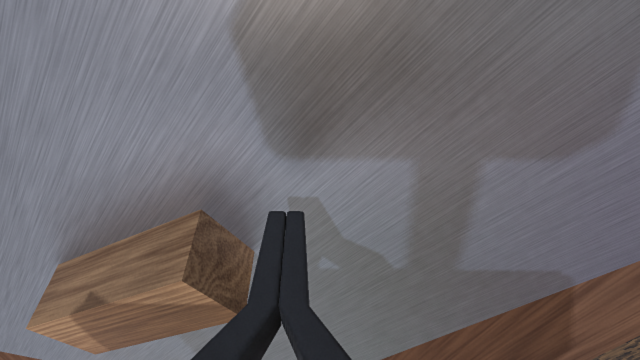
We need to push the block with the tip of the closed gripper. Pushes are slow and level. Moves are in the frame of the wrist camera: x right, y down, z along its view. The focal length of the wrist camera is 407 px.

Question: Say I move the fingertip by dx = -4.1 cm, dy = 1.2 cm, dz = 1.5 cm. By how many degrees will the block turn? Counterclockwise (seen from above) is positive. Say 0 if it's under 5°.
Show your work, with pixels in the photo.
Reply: The push goes from (287, 225) to (144, 263).
In the photo, it goes mostly left.
The center of mass is at (142, 289). Projected to the push's height, it's at (141, 294).
The push's line passes above the center of mass.
Pushing left, above the center of mass, turns it counterclockwise.
Answer: 13
